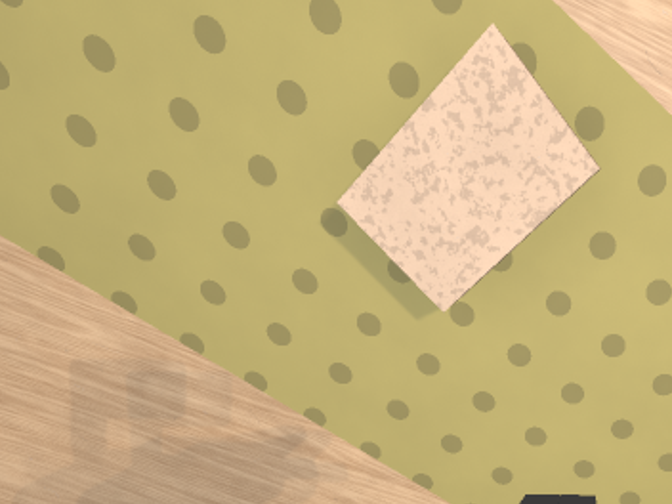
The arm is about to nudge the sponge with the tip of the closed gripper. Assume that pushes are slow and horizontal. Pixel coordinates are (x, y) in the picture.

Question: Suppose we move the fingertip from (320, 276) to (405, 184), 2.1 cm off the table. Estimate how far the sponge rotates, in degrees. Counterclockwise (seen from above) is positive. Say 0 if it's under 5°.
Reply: -14
